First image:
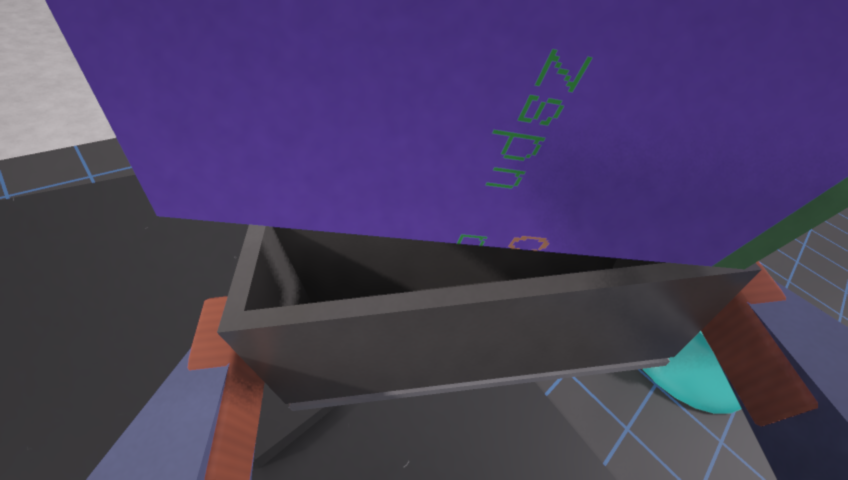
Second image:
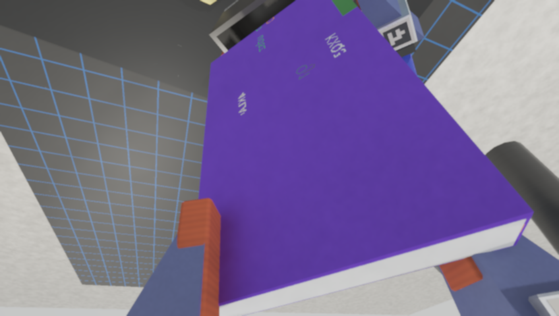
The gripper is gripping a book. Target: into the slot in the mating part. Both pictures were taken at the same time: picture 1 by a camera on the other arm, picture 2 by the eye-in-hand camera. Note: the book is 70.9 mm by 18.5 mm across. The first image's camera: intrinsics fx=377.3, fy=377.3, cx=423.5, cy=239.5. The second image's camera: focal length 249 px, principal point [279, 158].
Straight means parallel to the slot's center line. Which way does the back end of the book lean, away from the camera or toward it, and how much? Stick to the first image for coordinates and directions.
Toward the camera, 2 degrees.
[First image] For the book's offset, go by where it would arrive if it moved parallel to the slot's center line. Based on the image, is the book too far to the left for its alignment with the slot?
No
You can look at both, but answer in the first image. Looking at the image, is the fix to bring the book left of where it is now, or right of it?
The fix is to bring it left.
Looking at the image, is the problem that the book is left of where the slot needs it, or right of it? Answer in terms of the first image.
It's right of it.
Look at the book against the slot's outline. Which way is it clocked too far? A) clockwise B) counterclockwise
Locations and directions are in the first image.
A
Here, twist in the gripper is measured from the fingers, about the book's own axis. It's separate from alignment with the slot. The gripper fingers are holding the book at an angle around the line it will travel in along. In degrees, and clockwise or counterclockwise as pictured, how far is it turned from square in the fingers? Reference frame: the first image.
29 degrees, counterclockwise
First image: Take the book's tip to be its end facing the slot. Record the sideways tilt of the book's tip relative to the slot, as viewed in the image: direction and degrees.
Left, 16°
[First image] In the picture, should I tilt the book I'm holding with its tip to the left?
No
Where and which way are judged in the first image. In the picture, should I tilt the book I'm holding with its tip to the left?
No
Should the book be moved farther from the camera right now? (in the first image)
Yes
